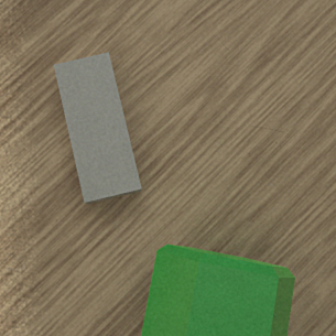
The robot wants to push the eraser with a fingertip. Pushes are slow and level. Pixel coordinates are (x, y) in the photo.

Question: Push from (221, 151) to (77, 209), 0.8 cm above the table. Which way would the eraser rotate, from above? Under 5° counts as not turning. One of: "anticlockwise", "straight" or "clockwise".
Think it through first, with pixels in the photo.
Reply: In the photo, it goes mostly left.
The center of mass is at (98, 128).
The push's line passes below the center of mass.
Pushing left, below the center of mass, turns it clockwise.
Answer: clockwise
